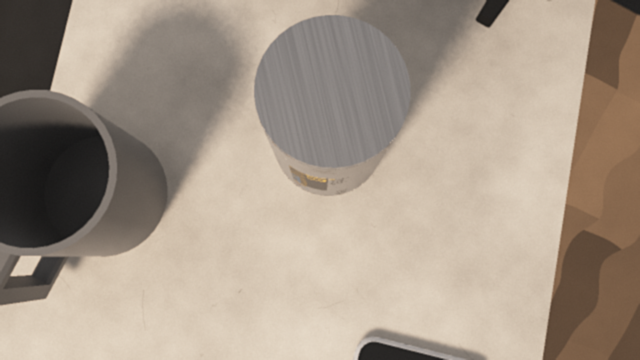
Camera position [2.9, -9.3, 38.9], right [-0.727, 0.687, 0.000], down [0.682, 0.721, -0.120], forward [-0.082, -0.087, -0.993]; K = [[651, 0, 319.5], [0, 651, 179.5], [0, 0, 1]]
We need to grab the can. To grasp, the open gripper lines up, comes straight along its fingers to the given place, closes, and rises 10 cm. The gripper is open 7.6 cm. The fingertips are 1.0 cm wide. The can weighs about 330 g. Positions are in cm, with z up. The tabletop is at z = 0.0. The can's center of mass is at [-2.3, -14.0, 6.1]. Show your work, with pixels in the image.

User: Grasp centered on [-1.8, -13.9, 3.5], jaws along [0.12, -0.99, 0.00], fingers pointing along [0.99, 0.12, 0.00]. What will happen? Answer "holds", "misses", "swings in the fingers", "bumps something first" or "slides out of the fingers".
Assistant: Open fingertips: [271, 95] and [376, 182]
Their height above the table: 3.5 cm
Way in: clear.
The fingers overlap it by 3.9 cm from their tips.
Width at the pads: 6.5 cm
Once gripped, the pads press on it head-on.
Weight: about 330 g
Center of mass: [330, 120]
The pads can hold that.
Answer: holds
